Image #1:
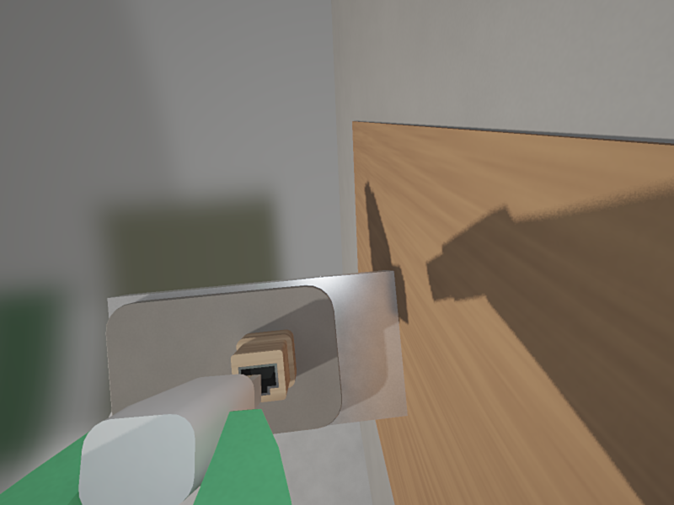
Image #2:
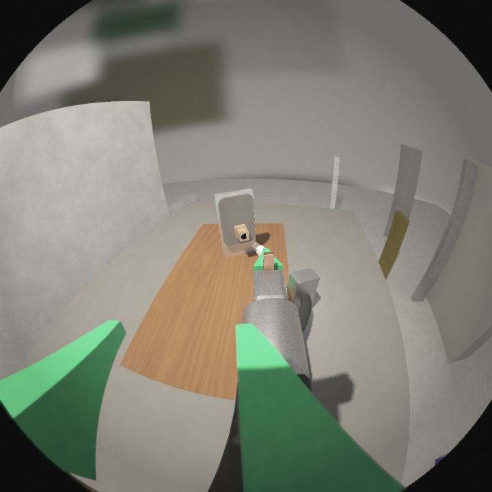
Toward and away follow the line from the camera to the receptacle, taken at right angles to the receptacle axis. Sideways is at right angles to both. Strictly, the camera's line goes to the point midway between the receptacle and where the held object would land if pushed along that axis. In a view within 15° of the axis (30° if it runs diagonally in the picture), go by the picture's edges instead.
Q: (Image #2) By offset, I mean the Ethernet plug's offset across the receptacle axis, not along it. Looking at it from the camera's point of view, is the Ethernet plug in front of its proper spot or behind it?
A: behind
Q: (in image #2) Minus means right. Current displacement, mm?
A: -7 mm
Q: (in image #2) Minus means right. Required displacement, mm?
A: 7 mm
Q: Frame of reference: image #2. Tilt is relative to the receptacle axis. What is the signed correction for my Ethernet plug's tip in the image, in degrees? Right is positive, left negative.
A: 10°
